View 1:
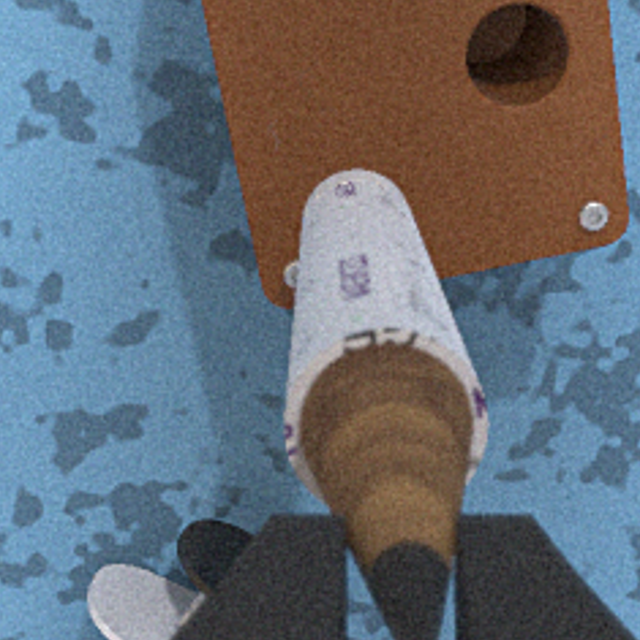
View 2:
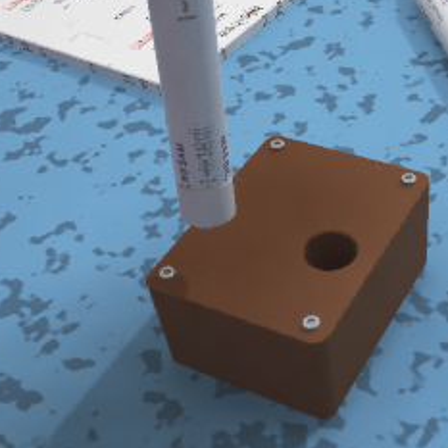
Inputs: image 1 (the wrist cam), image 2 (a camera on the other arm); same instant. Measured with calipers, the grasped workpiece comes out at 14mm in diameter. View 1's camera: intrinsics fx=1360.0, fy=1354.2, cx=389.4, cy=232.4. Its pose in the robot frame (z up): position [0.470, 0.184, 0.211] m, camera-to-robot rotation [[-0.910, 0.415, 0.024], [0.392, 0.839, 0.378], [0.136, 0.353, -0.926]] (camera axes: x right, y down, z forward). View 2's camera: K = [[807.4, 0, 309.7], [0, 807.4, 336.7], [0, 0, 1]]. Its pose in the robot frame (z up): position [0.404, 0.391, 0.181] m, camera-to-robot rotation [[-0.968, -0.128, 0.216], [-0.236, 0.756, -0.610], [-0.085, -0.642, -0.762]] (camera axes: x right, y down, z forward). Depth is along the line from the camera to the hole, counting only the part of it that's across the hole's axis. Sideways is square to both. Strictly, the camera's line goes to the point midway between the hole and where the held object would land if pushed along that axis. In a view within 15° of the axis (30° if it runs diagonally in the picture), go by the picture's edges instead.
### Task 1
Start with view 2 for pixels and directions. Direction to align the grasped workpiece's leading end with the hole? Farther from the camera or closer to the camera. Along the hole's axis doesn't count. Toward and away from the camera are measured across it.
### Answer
Closer
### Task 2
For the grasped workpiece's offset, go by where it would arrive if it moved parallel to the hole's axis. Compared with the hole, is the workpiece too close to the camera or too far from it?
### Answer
Too far
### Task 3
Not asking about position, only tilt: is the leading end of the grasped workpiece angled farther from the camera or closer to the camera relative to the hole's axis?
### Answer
Closer
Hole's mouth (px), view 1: (518,56)
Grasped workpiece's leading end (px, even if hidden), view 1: (356,222)
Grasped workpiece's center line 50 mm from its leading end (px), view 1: (369,310)
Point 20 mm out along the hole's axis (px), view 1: (554,94)
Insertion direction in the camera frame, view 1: [-0.14, -0.35, 0.93]
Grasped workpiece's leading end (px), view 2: (208,216)
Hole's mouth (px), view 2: (329,250)
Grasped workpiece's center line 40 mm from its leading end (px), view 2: (188,60)
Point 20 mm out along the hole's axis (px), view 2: (324,191)
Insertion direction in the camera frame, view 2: [0.09, 0.64, 0.76]
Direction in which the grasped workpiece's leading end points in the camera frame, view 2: [0.04, 0.79, 0.62]
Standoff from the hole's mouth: 14.1 mm
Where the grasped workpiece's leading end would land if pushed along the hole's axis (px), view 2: (218,256)
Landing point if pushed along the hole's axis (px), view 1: (345,187)
